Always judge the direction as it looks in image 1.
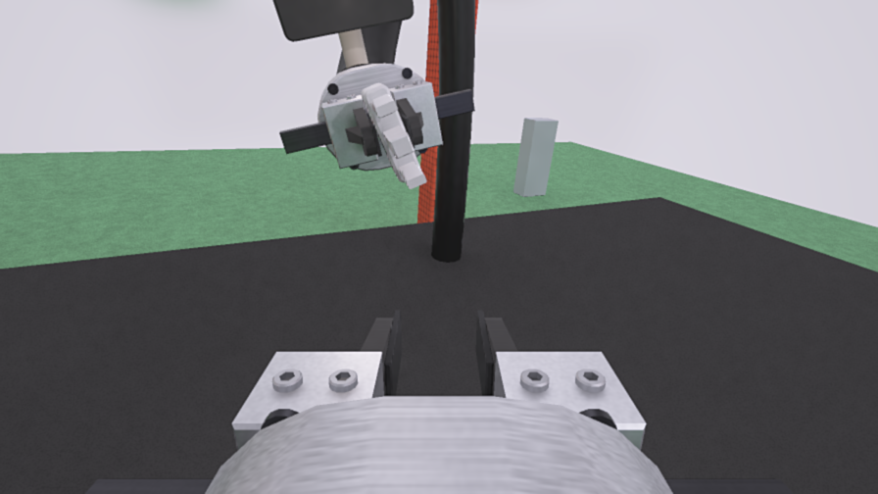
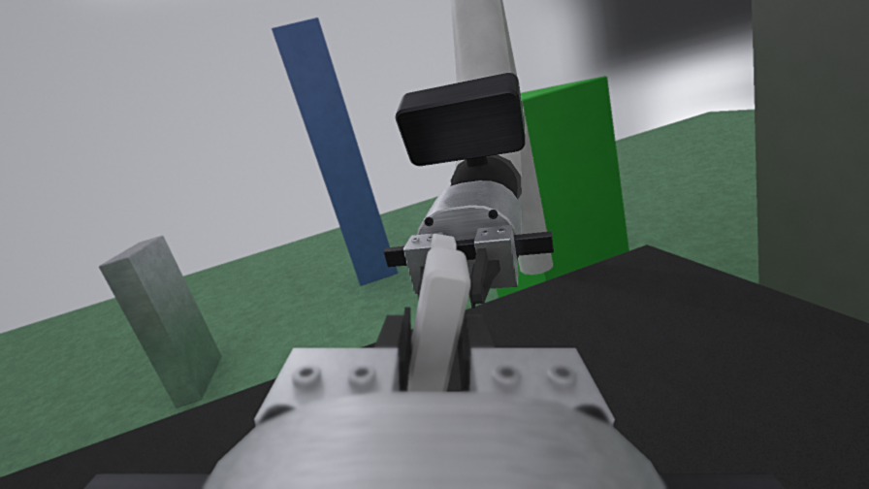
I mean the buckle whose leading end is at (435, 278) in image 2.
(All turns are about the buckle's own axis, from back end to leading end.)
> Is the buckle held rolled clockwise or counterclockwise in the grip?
counterclockwise
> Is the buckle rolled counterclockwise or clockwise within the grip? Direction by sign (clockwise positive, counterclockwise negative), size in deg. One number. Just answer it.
-10
